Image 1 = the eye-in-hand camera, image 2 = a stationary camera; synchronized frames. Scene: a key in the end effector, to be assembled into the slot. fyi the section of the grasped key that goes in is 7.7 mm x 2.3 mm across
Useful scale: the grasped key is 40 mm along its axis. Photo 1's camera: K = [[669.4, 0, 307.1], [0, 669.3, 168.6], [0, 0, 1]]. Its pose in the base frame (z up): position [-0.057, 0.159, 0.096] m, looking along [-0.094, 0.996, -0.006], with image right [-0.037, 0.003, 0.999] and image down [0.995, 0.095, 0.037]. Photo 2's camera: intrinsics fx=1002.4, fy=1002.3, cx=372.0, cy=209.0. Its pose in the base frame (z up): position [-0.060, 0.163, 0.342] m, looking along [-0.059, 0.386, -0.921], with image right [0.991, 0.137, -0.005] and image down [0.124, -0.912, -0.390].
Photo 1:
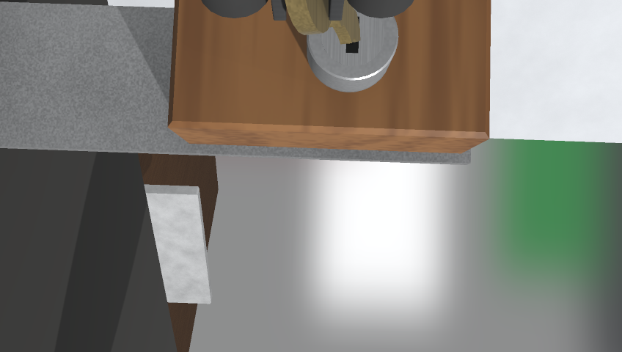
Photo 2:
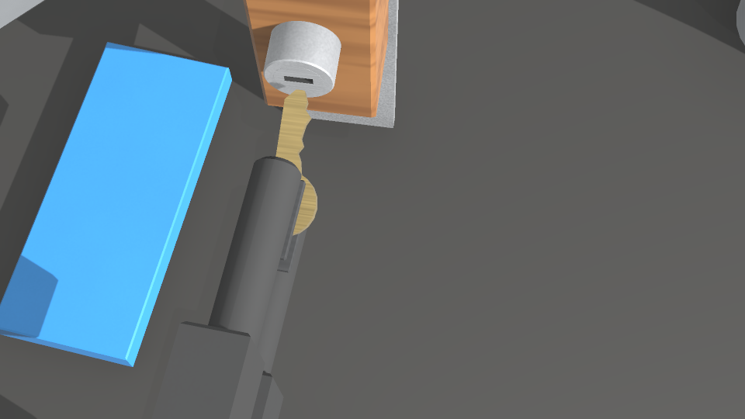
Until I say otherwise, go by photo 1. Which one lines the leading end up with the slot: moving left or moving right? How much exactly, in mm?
Left, 0.5 mm

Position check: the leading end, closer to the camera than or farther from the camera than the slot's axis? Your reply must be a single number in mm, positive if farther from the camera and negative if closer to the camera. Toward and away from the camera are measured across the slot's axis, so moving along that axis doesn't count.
-1.2

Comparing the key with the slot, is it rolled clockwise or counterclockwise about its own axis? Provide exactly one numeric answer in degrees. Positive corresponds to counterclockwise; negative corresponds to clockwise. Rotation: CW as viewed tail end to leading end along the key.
2
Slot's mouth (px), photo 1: (352, 34)
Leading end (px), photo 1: (354, 35)
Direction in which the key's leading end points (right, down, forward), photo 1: [0.31, 0.12, 0.94]
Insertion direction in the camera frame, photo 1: [0.00, 0.09, 1.00]
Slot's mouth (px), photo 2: (298, 79)
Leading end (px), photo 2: (301, 90)
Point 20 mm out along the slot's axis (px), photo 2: (286, 144)
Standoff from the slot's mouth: 3.4 mm
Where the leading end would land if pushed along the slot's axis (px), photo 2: (303, 79)
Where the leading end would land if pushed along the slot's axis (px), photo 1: (353, 40)
